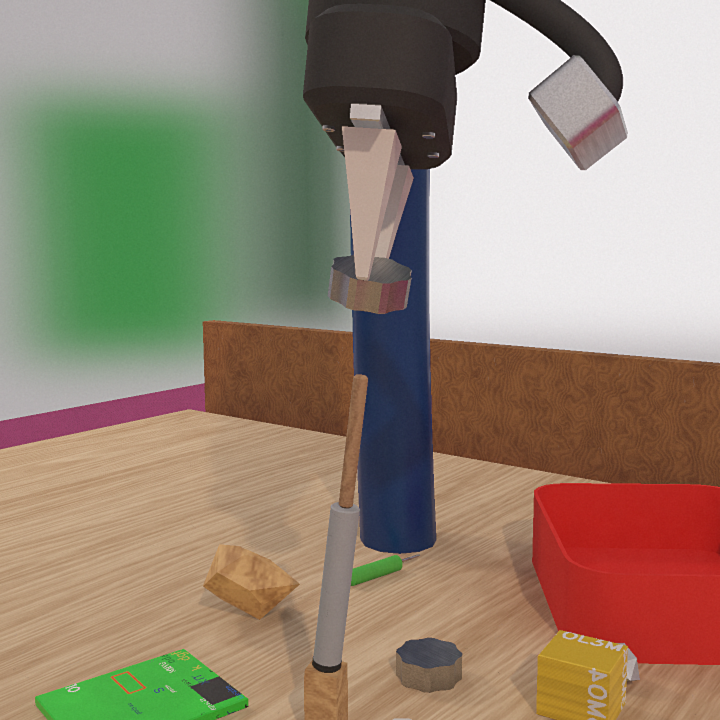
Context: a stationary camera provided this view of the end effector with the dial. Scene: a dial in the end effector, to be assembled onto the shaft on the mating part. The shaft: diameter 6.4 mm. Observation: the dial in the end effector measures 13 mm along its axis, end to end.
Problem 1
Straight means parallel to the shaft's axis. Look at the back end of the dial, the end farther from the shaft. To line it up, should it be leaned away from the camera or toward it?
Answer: Away
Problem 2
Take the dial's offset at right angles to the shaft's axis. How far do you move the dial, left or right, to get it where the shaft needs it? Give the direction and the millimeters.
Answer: 1.1 mm right
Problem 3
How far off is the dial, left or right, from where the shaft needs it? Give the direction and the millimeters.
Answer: 1.1 mm left
